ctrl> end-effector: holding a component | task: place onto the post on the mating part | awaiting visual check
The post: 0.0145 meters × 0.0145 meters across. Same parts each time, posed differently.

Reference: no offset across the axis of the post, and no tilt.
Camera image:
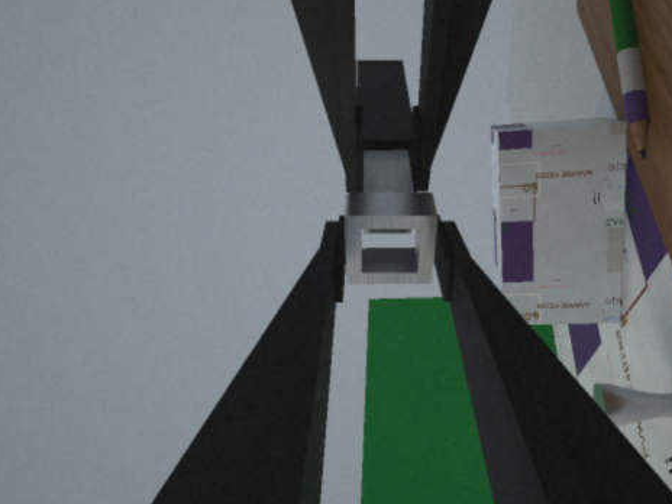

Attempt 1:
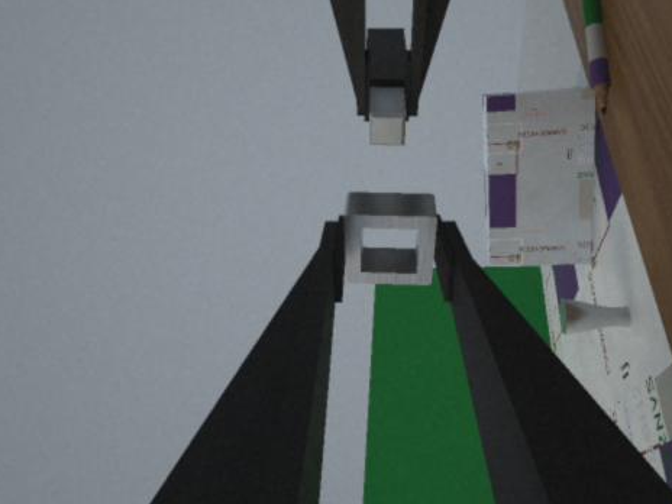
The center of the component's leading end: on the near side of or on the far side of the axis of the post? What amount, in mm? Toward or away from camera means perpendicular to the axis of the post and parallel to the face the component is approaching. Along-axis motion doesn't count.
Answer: near side, 4.8 mm

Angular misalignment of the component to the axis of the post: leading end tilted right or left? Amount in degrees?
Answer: right, 1 deg
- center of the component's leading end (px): x=389, y=226

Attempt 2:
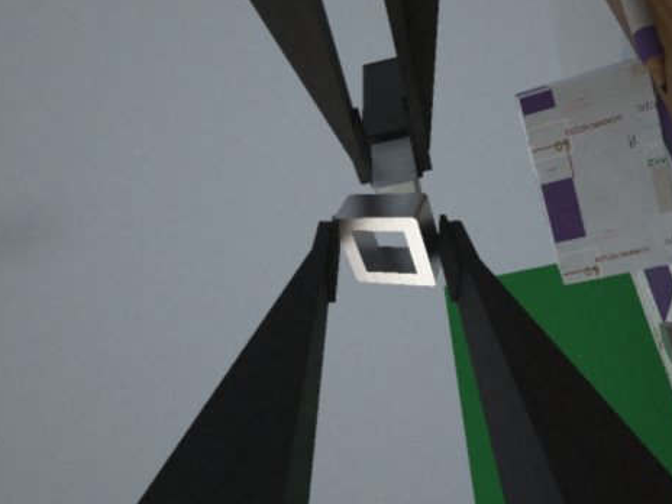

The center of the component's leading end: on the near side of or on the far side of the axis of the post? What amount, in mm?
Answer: near side, 6.3 mm

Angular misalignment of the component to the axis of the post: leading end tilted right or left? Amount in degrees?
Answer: right, 21 deg
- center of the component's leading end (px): x=396, y=226

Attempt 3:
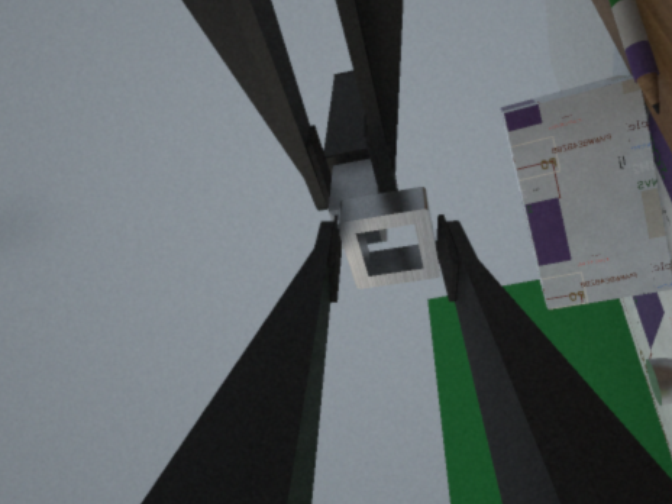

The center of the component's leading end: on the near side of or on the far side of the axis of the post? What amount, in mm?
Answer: near side, 2.1 mm

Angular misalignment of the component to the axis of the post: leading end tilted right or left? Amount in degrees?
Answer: right, 2 deg
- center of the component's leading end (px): x=390, y=227

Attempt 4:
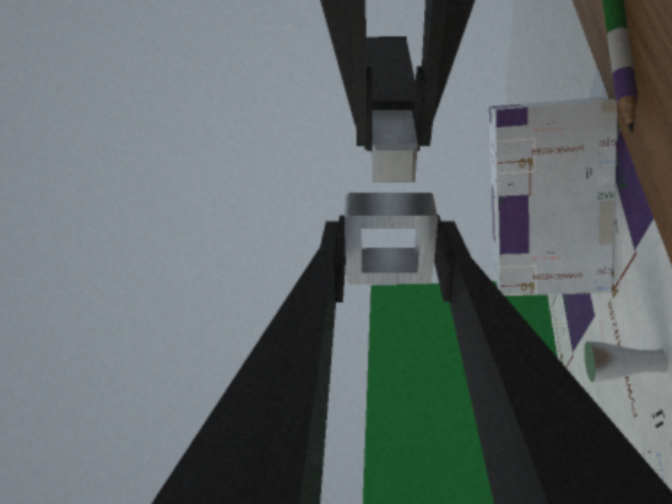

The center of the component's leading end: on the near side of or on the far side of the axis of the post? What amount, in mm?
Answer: far side, 3.0 mm

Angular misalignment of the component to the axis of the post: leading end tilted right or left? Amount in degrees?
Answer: 0 deg
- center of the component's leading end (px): x=388, y=227

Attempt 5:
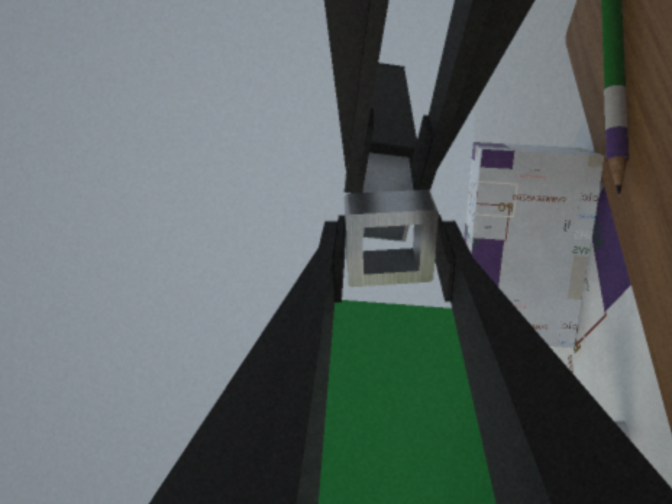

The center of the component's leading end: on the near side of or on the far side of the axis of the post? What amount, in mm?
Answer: far side, 0.1 mm

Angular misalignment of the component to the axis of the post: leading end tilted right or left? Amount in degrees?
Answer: left, 5 deg
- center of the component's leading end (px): x=386, y=227

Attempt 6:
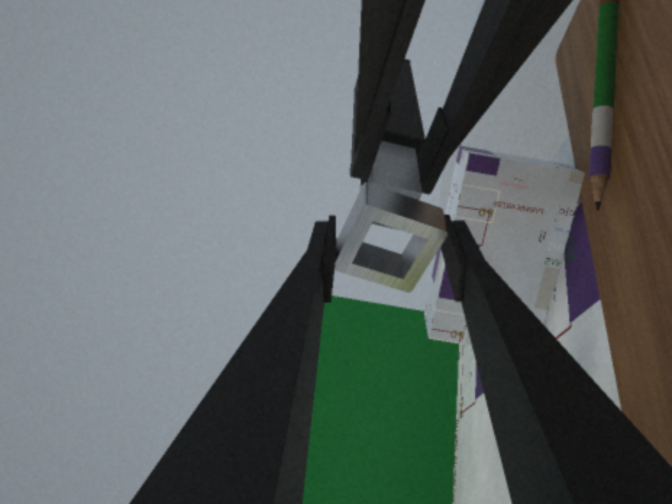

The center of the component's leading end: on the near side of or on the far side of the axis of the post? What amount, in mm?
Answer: far side, 3.0 mm

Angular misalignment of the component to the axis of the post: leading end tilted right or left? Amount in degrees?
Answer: right, 1 deg
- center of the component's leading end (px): x=387, y=227

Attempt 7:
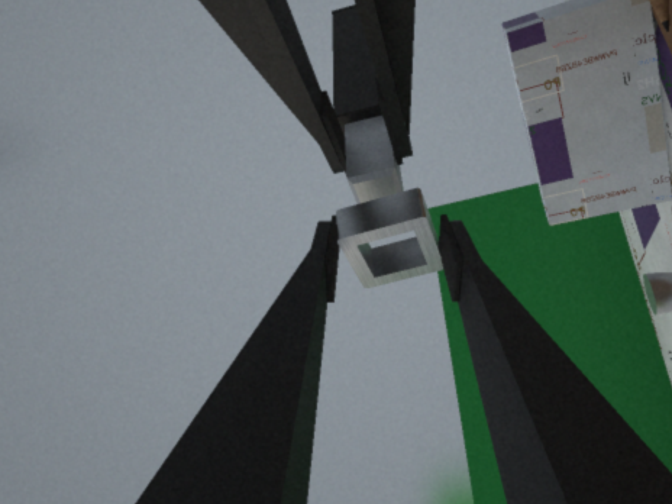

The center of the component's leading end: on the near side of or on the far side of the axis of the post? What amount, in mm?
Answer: far side, 1.7 mm

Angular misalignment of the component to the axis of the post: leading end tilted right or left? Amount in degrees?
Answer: left, 1 deg
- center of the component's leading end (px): x=389, y=225
